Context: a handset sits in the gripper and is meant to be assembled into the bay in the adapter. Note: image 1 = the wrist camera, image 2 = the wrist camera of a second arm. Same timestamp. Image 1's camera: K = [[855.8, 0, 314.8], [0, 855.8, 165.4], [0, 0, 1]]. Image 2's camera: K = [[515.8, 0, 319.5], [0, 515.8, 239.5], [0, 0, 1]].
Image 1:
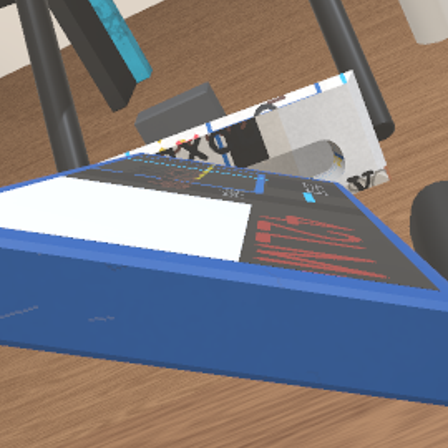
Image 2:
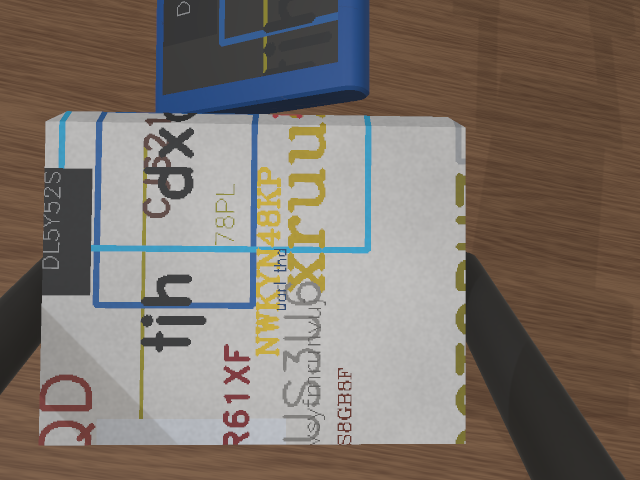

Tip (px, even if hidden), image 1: [237, 184]
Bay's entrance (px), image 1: [237, 194]
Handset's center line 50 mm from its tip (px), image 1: [225, 207]
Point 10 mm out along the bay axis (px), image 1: [235, 197]
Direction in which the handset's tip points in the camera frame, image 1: [-0.05, -0.05, 1.00]
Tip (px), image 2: [253, 110]
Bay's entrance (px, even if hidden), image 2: [259, 133]
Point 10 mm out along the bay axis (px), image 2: [259, 85]
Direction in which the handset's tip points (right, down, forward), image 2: [0.00, 1.00, -0.04]
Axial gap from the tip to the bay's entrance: 4.2 mm
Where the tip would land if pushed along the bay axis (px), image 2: [253, 131]
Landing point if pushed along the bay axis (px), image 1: [238, 183]
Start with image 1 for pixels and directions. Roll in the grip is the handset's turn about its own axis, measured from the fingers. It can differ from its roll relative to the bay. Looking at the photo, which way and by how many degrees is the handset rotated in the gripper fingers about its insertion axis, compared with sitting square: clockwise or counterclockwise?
clockwise, 8°
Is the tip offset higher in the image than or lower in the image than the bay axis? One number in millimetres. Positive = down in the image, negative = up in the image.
-2.4
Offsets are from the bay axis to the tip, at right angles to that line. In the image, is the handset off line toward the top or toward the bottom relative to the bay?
Toward the top
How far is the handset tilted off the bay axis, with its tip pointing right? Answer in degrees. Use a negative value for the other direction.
0
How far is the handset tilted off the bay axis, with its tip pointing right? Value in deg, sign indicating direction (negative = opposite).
0
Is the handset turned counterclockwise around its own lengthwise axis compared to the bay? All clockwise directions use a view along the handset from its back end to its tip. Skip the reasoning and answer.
No
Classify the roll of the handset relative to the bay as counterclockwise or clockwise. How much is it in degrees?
Clockwise, 29°
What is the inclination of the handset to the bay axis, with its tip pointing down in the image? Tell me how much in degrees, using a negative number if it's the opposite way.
0
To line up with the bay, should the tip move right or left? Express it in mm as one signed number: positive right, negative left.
-0.2
